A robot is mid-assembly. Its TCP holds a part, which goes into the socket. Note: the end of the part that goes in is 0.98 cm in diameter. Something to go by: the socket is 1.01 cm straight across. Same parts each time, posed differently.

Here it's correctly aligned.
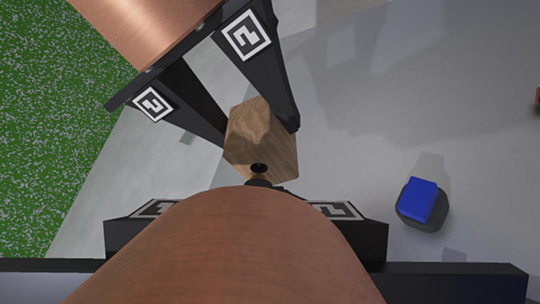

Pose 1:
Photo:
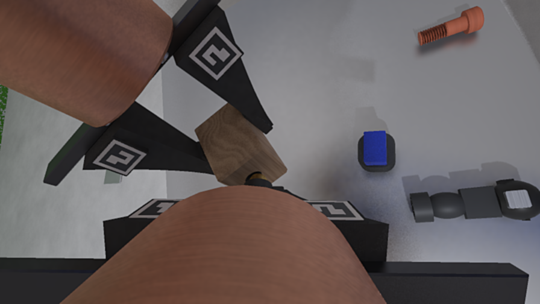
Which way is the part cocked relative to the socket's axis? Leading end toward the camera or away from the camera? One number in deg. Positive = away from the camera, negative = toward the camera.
10

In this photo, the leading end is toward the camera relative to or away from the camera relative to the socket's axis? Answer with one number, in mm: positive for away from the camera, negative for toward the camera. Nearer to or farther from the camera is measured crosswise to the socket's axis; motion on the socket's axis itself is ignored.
-2.6

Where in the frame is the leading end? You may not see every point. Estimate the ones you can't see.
(258, 177)

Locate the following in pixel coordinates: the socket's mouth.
(253, 177)

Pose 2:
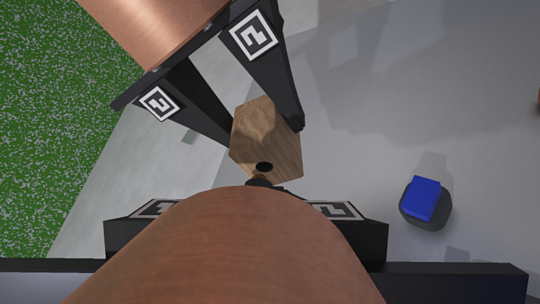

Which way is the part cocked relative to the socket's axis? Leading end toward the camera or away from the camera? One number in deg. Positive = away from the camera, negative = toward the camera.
3

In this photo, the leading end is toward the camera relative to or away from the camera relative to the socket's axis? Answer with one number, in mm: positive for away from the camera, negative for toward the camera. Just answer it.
0.2

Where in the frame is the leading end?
(259, 178)

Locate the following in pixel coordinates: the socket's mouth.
(264, 167)

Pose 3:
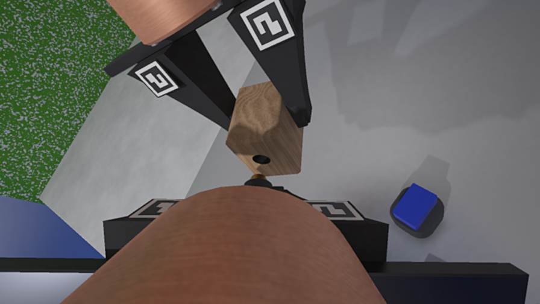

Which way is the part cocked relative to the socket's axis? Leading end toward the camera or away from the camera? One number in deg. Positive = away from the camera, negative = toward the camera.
10

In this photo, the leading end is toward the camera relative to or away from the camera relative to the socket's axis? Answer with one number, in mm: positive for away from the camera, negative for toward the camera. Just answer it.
5.2

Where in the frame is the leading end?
(258, 177)

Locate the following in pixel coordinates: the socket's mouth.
(261, 159)

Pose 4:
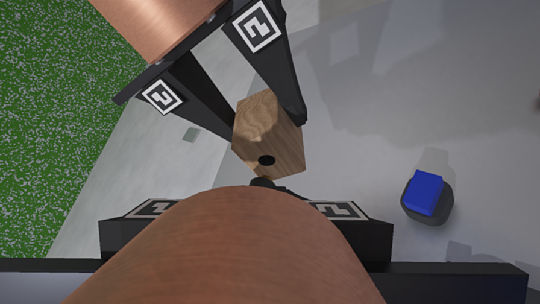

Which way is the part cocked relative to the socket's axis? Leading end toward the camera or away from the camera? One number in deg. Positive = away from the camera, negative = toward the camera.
9

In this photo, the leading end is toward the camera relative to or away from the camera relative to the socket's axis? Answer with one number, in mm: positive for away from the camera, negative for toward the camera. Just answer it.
3.7

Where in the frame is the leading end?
(266, 180)

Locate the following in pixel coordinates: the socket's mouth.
(266, 160)

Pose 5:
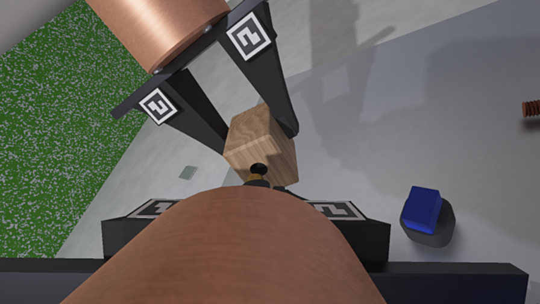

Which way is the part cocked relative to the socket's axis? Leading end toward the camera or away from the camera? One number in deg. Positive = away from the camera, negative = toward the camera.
-16

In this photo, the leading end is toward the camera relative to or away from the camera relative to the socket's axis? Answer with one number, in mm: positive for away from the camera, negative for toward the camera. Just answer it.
-0.1

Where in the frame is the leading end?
(254, 177)

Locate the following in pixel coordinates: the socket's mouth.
(258, 169)

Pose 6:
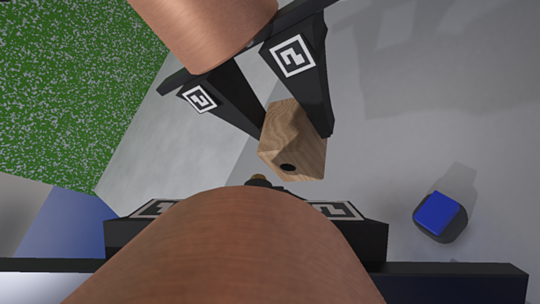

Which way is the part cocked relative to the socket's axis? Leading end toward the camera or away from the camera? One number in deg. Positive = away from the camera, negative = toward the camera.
11

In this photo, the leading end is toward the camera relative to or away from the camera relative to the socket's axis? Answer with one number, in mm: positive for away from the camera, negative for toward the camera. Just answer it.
-11.8

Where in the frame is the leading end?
(258, 177)

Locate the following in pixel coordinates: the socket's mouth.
(287, 167)

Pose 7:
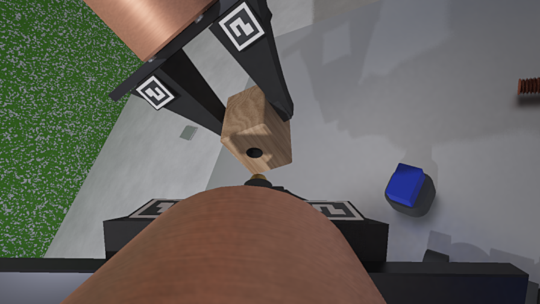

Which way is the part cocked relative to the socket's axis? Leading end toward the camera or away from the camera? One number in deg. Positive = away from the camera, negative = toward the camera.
0

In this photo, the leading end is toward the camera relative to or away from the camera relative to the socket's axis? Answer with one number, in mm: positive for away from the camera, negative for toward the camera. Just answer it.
-2.2

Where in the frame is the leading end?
(258, 177)

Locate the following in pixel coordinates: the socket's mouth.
(254, 153)
